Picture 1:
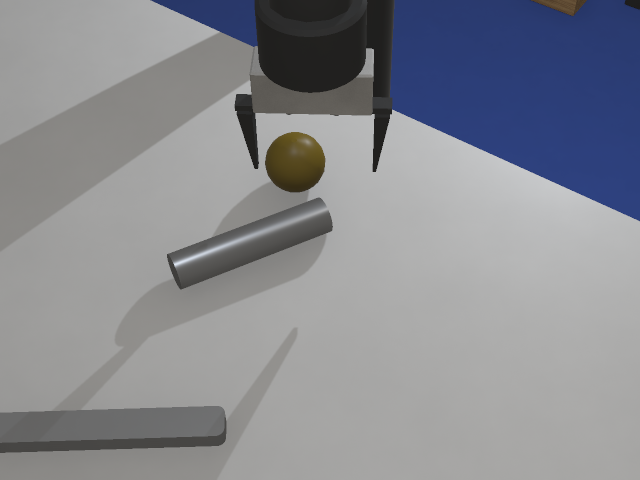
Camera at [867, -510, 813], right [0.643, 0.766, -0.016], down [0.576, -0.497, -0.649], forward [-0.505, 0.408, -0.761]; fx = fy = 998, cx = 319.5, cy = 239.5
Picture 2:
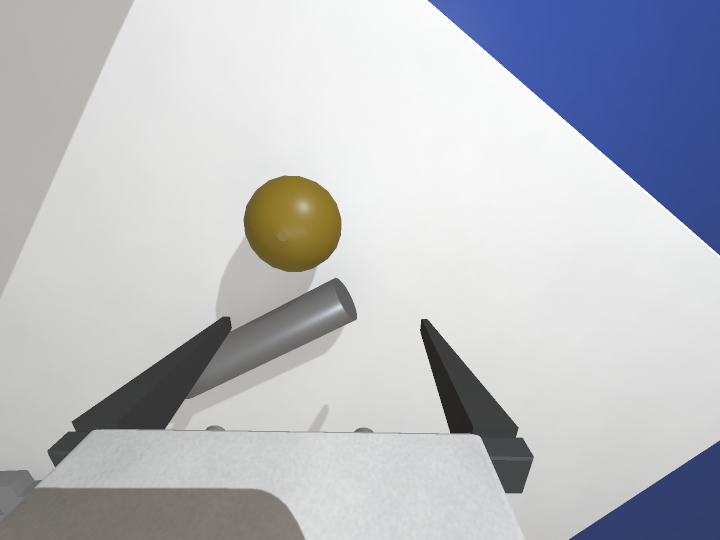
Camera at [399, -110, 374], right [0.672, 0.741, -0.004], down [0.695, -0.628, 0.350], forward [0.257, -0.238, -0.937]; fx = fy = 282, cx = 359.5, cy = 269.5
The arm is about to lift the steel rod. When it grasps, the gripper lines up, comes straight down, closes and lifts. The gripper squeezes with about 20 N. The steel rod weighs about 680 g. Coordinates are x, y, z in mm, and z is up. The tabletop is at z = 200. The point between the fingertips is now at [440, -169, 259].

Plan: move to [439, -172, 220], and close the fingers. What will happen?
It slips out as the fingers close.
